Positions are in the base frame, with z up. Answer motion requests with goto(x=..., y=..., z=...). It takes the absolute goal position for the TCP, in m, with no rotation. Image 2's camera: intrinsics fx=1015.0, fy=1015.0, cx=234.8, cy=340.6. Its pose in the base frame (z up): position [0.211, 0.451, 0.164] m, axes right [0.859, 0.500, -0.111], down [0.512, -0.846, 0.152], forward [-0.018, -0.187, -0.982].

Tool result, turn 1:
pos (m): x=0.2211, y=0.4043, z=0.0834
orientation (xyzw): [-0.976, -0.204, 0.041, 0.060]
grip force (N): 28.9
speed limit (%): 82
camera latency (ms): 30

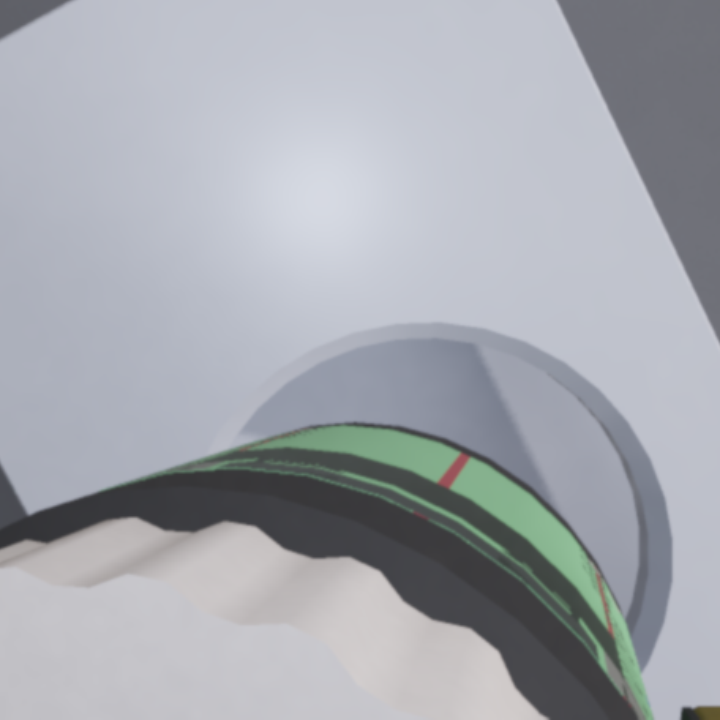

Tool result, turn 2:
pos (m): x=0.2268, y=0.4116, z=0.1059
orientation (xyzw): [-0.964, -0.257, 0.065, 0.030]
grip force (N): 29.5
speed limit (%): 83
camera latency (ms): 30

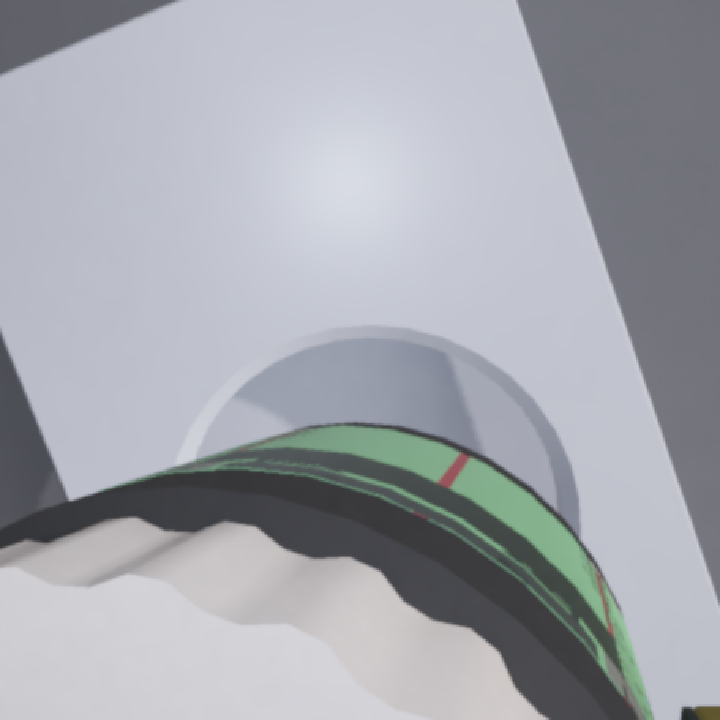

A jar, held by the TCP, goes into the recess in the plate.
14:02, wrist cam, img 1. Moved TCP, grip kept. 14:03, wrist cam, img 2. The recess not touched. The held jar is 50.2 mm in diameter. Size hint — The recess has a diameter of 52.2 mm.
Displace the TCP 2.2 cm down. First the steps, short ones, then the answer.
Now at x=0.2268, y=0.4116, z=0.1059
Move by x=0.0000, y=0.0000, z=-0.0220
x: 0.2268 + 0.0000 = 0.2268
y: 0.4116 + 0.0000 = 0.4116
z: 0.1059 - 0.0220 = 0.0839
Answer: goto(x=0.2268, y=0.4116, z=0.0839)

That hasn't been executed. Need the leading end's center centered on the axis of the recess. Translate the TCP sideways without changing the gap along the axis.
goto(x=0.2274, y=0.4132, z=0.1059)
